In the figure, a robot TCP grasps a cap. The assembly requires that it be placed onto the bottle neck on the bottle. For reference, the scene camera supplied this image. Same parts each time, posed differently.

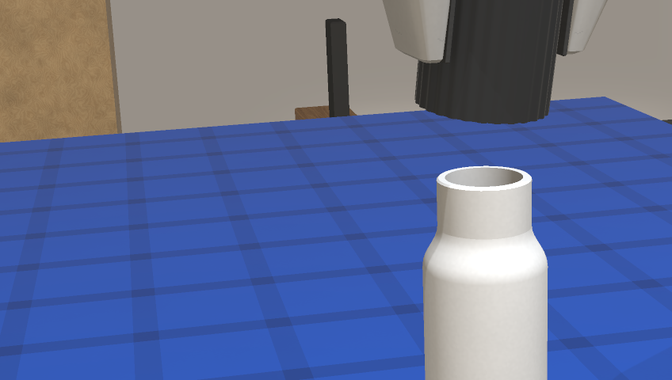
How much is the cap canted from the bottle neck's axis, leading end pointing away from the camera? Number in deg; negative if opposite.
+4
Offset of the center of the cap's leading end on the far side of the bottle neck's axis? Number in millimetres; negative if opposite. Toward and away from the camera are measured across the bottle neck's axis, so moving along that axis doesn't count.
+2.5
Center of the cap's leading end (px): (481, 105)
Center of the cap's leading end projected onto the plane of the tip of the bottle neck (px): (482, 173)
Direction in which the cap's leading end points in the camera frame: [-0.06, 0.94, 0.34]
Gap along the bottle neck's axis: 13.1 mm

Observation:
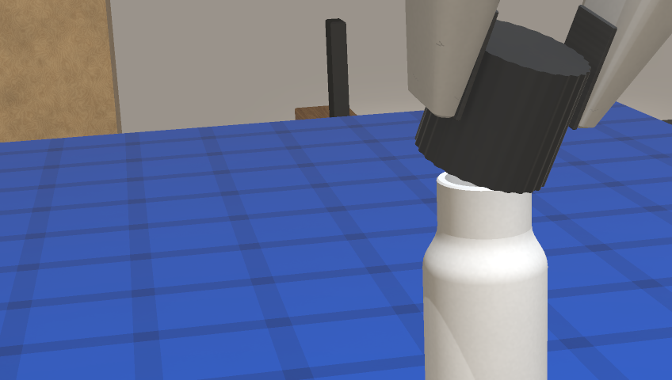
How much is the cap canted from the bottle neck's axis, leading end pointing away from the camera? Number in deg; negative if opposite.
+9
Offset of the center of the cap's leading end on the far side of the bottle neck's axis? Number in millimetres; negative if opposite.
-5.4
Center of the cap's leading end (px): (480, 159)
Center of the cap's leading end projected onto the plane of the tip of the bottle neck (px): (480, 184)
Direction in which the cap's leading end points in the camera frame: [-0.27, 0.87, 0.42]
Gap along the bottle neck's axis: 4.7 mm

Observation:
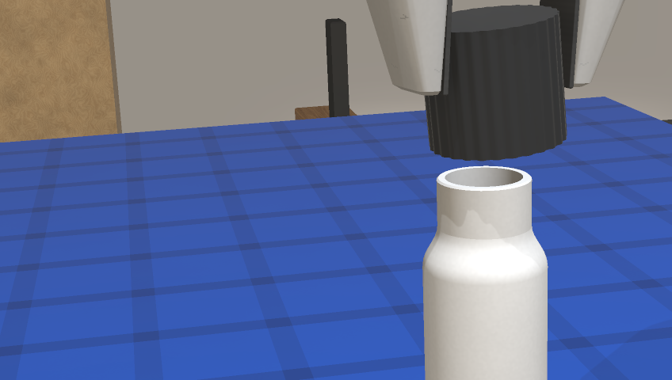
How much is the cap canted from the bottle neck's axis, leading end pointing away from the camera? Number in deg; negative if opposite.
+3
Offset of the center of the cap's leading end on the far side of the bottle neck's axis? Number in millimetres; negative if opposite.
-3.1
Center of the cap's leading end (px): (497, 140)
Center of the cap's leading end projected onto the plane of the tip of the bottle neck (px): (497, 180)
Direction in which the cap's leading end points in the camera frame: [0.12, 0.95, 0.30]
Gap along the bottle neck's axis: 7.6 mm

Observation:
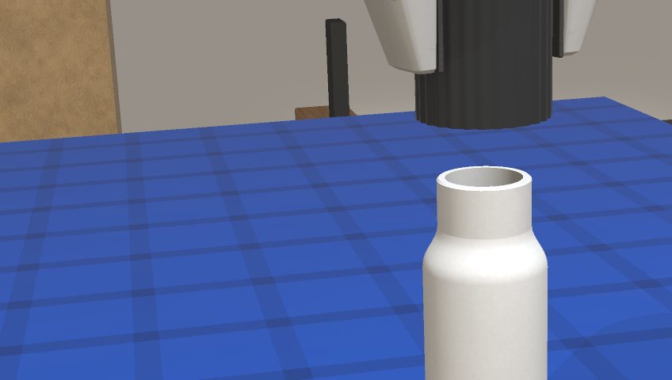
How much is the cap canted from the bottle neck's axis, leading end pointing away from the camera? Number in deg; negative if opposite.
0
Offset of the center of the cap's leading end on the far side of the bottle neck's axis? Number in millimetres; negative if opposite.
0.0
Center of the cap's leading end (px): (483, 115)
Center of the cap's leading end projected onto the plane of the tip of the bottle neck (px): (483, 176)
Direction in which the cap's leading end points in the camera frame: [0.04, 0.97, 0.26]
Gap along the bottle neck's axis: 11.6 mm

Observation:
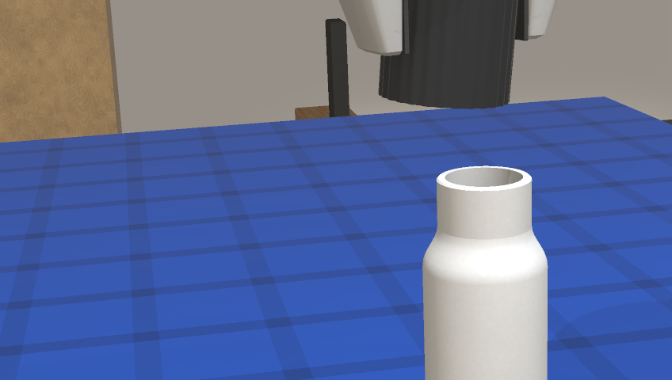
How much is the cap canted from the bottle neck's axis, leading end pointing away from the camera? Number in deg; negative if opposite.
-2
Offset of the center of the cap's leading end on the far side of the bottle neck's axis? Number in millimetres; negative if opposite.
+7.4
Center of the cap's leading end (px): (443, 97)
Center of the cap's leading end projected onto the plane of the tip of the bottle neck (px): (444, 167)
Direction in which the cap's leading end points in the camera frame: [-0.05, 0.97, 0.24]
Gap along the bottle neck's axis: 13.9 mm

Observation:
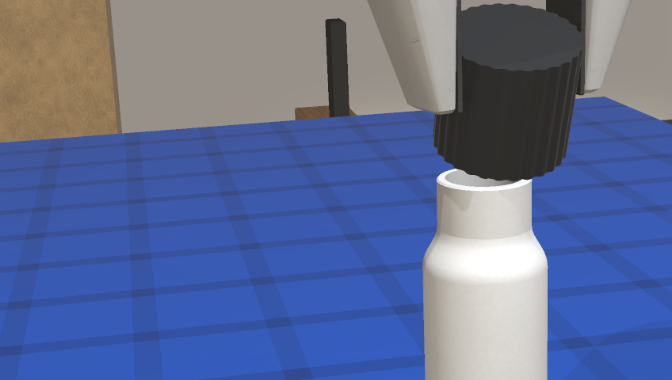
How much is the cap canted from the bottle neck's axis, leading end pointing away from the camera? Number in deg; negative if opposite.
+21
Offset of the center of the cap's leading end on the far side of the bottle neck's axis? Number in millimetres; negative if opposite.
+2.2
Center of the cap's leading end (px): (499, 142)
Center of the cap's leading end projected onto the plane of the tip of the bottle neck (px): (499, 173)
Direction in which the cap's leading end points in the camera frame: [-0.02, 0.81, 0.59]
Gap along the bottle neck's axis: 6.0 mm

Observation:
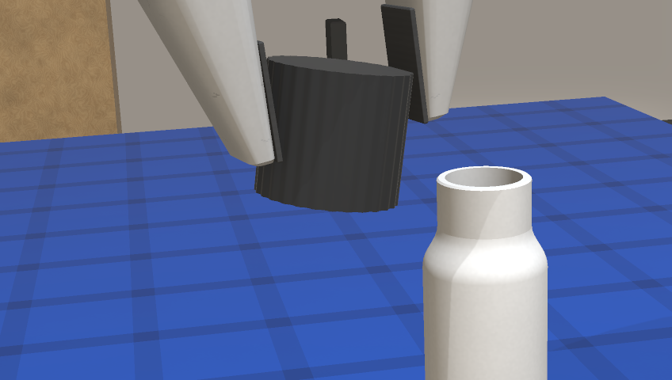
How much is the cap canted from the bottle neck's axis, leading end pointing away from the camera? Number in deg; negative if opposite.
-4
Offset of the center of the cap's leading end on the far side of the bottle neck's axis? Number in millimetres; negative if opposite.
-18.4
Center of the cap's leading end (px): (326, 195)
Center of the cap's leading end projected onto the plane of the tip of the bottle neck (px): (326, 207)
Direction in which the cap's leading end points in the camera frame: [-0.11, 0.97, 0.19]
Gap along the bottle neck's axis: 2.1 mm

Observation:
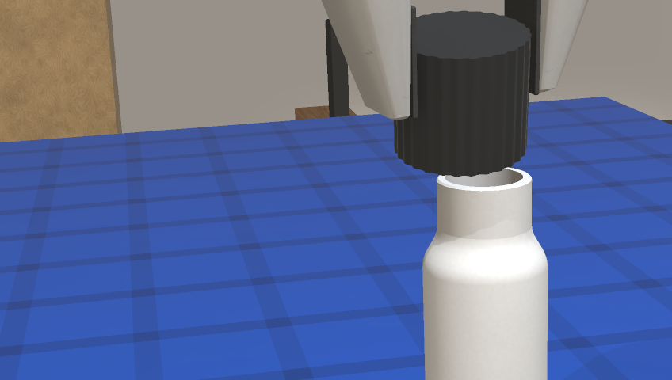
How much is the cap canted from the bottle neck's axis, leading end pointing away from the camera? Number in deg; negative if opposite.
+13
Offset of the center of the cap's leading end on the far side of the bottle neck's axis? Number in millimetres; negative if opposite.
+3.4
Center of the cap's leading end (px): (459, 146)
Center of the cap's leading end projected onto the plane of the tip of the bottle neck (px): (460, 172)
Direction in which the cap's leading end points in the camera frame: [0.04, 0.88, 0.47]
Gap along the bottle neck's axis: 5.1 mm
